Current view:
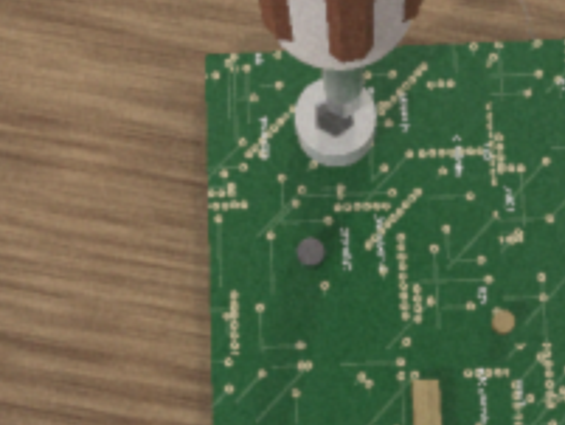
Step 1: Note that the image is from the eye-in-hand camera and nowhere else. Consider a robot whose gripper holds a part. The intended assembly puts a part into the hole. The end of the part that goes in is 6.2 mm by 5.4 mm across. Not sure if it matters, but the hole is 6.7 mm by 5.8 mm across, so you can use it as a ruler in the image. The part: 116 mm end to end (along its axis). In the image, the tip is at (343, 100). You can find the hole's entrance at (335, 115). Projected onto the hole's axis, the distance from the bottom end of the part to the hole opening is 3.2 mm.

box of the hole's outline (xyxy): [317, 96, 353, 134]
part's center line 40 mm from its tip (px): (340, 26)
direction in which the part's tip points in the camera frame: [0.05, 0.27, 0.96]
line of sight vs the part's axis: 14.5°
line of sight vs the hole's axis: 14.0°
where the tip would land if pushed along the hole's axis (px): (344, 105)
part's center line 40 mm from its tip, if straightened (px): (340, 26)
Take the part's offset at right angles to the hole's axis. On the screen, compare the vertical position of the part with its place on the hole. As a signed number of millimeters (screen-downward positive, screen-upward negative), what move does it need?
+1.7 mm
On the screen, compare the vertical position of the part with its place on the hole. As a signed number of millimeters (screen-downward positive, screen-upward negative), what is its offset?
-1.7 mm
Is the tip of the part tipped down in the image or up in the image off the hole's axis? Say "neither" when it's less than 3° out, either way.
neither
